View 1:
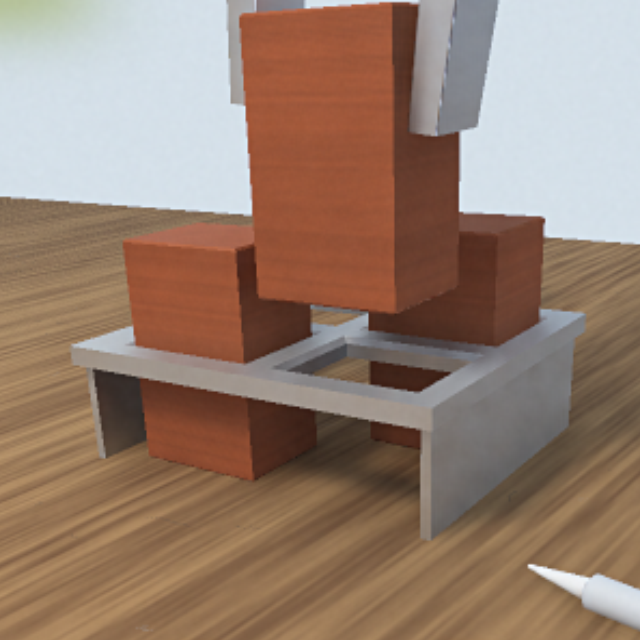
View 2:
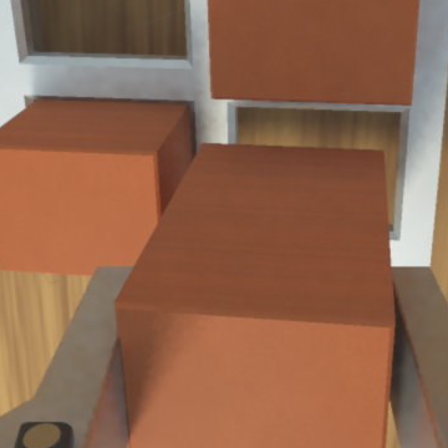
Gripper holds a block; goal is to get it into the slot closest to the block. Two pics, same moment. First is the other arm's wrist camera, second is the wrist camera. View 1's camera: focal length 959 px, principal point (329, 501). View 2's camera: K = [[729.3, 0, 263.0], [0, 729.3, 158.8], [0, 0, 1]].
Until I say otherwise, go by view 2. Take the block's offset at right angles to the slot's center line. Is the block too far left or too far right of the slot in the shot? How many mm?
Left, 4.4 mm
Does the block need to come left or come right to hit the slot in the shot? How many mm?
Right, 4.4 mm
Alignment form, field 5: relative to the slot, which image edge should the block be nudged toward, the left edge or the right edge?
Right edge
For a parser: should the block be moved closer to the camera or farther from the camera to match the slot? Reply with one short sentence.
It should be moved closer to the camera.
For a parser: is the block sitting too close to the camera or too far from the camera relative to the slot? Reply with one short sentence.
It is too far from the camera.
